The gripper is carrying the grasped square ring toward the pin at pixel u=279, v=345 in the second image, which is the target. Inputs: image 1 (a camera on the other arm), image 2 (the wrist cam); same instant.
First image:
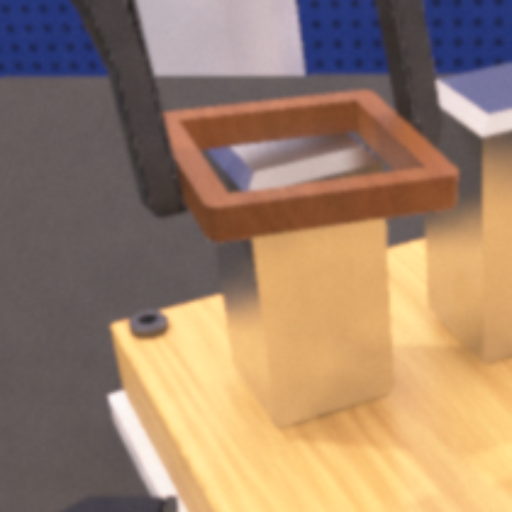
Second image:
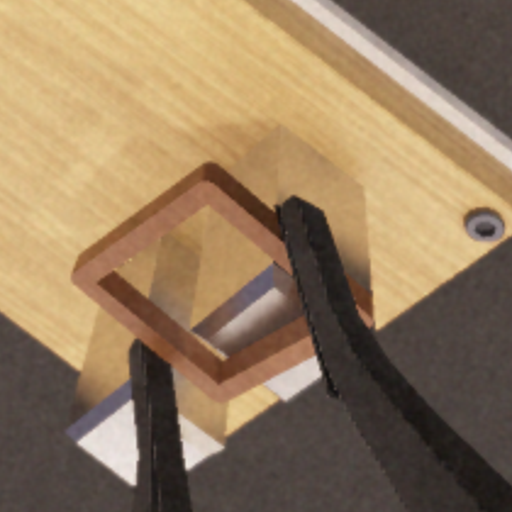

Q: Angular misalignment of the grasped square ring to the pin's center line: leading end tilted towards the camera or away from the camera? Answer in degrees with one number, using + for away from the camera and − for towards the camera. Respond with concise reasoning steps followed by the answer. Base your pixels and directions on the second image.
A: Leading end at [217, 276]
10 mm back along its center line: [207, 329]
If it were straight, that would be at [211, 326]
The difference has a component of 4.0 px away from the camera
At about 5.56 px/mm, that's 4.0 / 5.56 = 0.7 mm
Its back end leans asin(0.7 / 10) = 4° that way, so its leading end points towards the camera
Answer: -4
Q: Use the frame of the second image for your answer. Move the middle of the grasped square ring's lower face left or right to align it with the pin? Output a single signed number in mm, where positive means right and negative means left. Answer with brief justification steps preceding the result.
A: Leading end at [217, 276], pin at [279, 345]
Gap along the axis ≈ 1.6 mm
Pushed straight on, it lands at [218, 269]
Its miss has a component of 67.5 px left
Scale that way ≈ 6.94 px/mm
Offset = 67.5 / 6.94 = 9.7 mm
Answer: 9.7
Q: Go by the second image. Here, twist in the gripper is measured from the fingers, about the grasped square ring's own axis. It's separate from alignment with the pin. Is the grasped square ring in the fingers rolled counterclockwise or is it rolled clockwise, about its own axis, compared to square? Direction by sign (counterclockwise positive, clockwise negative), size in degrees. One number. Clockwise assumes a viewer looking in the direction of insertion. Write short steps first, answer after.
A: Across its leading end, its midline runs from [138, 209] to [296, 342]
Square in the fingers, that would run from [131, 215] to [303, 337]
So it's rolled about 6° clockwise
Answer: -6
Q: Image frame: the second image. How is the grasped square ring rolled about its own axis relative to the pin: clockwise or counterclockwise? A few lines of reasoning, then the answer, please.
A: Across its leading end, its midline runs from [138, 209] to [296, 342]
Matched to the pin, that would run from [133, 213] to [301, 339]
So it's rolled about 4° clockwise
Answer: clockwise
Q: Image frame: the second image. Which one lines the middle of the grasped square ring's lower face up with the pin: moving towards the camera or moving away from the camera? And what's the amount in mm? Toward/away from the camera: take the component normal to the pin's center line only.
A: 12.6 mm away
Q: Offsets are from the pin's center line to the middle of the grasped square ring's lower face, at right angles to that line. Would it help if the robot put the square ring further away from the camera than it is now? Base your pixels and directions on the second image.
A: Yes
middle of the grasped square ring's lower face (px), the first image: [298, 176]
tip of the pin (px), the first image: [287, 138]
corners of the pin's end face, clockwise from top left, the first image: [216, 131], [317, 107], [361, 145], [254, 172]
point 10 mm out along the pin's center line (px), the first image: [280, 68]
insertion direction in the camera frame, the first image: [0.06, 0.81, 0.59]
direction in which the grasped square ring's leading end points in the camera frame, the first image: [-0.01, 0.83, 0.55]
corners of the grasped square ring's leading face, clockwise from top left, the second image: [73, 257], [211, 156], [377, 298], [223, 381]
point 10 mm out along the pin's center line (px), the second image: [277, 398]
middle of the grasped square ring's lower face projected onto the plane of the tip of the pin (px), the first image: [299, 188]
